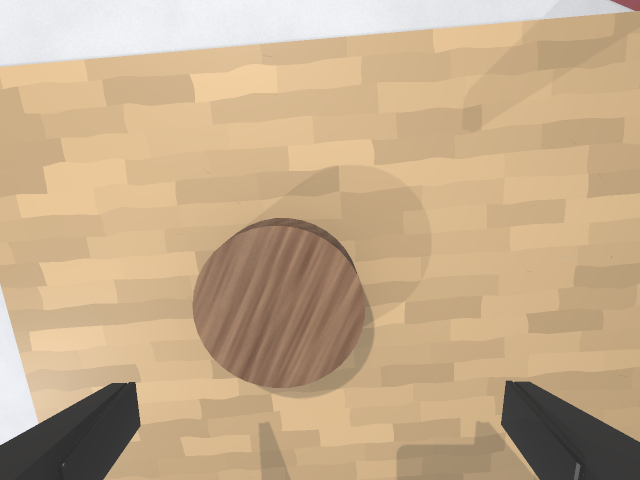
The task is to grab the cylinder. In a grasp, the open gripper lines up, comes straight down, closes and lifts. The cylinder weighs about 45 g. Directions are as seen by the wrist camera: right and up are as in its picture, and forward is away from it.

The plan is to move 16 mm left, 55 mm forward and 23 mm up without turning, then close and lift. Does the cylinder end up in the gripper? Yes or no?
Yes

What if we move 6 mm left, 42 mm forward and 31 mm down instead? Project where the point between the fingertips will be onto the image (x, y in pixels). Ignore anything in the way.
[305, 435]

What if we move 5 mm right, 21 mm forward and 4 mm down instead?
[334, 382]

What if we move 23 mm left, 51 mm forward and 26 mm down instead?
[263, 407]

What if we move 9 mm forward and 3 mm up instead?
[320, 376]

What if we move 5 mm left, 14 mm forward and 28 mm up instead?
[303, 283]

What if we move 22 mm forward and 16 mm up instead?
[320, 320]

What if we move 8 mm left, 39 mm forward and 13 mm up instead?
[299, 316]
